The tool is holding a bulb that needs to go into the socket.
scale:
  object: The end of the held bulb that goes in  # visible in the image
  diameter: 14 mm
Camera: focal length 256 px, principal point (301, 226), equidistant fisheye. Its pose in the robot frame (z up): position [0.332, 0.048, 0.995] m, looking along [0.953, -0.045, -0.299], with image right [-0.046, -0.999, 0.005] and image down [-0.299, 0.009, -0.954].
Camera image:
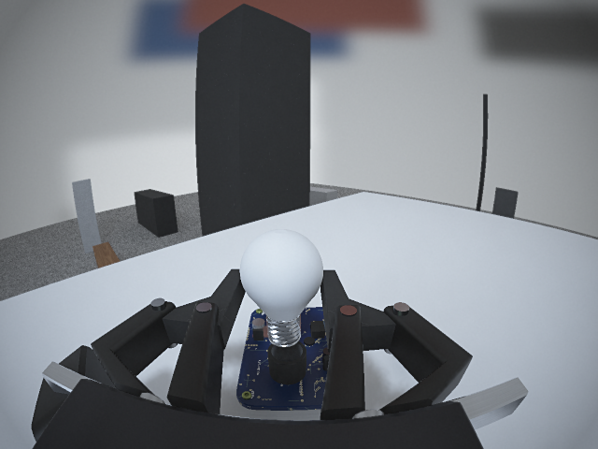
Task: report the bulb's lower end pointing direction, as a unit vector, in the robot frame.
[0.00, -0.01, -1.00]

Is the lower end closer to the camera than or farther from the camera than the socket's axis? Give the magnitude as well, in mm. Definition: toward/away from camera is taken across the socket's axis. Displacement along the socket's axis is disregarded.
closer, 5.2 mm

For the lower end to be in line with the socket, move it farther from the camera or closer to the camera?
farther

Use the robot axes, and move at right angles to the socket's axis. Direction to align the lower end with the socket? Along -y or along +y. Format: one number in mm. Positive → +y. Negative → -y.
-0.7

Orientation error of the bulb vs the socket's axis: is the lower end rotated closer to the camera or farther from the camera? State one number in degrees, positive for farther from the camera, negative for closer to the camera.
0

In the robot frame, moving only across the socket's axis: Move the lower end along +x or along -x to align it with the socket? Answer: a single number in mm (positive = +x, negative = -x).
5.2

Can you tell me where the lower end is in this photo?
(284, 336)

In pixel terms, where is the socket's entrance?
(286, 350)

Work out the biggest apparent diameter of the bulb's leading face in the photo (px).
32 px

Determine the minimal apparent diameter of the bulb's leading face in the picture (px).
21 px

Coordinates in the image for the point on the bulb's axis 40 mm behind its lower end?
(280, 248)

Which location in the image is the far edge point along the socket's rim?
(286, 340)

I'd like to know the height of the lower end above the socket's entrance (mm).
13.7 mm

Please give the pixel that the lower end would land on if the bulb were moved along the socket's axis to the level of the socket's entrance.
(285, 358)
